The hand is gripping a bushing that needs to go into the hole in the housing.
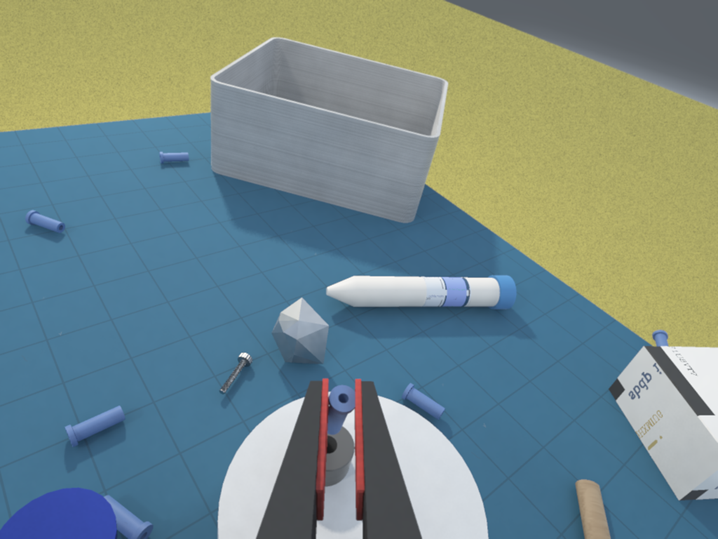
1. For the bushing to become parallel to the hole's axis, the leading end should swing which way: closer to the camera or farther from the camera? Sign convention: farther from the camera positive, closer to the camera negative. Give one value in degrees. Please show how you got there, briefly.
If it were straight, the bushing would be seen about 34° from end-on
It's seen about 24° from end-on
Its top leans 34 - 24 = 10° closer to the camera, so its leading end points farther from the camera
So: -10
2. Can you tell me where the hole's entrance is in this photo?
[327, 444]
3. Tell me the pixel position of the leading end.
[331, 425]
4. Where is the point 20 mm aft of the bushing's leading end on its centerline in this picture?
[342, 399]
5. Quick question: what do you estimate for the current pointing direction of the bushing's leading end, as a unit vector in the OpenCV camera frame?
[-0.21, 0.64, 0.74]
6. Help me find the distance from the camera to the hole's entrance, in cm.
17.9 cm
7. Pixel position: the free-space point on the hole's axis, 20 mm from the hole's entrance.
[336, 411]
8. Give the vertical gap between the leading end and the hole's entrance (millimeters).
10.4 mm
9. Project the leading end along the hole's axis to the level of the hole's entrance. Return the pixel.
[327, 441]
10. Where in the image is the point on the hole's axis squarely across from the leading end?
[331, 427]
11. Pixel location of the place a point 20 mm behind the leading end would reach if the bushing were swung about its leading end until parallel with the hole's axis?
[341, 389]
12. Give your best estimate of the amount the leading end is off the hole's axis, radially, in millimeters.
1.0 mm
